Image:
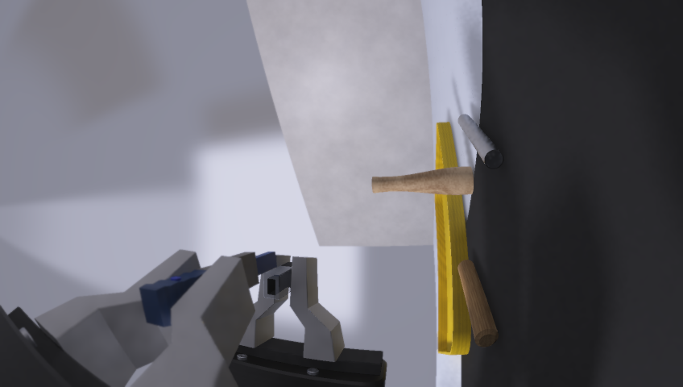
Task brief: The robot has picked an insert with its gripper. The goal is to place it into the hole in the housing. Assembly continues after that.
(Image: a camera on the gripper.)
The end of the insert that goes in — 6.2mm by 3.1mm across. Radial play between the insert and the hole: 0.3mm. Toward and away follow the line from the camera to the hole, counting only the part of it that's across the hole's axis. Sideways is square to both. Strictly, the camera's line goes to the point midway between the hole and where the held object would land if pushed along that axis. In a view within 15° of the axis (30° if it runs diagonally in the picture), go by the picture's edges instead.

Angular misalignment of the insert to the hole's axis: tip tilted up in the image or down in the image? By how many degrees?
0 degrees
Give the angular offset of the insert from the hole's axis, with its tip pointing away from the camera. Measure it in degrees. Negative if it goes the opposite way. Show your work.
Tip at (272, 259)
50 mm back along its center line: (186, 293)
If it were straight, that would be at (191, 289)
The difference has a component of 6.7 px away from the camera
At about 2.74 px/mm, that's 6.7 / 2.74 = 2.4 mm
Its back end leans asin(2.4 / 50) = 3° that way, so its tip points towards the camera
=> -3
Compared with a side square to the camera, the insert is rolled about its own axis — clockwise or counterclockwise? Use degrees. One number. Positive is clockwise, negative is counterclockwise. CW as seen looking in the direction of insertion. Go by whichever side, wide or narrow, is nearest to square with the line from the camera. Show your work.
Across its tip, its midline runs from (271, 251) to (273, 266)
Square to the camera, that would run from (269, 251) to (275, 266)
So it's rolled about 19° clockwise
=> +19
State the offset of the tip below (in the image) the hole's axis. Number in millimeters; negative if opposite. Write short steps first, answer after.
Tip at (272, 259), hole at (271, 286)
Gap along the axis ≈ 0.3 mm
Pushed straight in, it lands at (273, 258)
Its miss has a component of 24.3 px up in the image
Scale that way ≈ 2.5 px/mm
Offset = 24.3 / 2.5 = 9.7 mm
=> -9.7
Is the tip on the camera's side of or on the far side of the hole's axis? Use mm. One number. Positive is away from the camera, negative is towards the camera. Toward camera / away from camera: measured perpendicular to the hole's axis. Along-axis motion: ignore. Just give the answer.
-6.7
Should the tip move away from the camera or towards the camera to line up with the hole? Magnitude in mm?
6.7 mm away
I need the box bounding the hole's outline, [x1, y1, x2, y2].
[267, 278, 275, 295]
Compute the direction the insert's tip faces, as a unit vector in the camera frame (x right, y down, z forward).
[0.21, 0.02, 0.98]
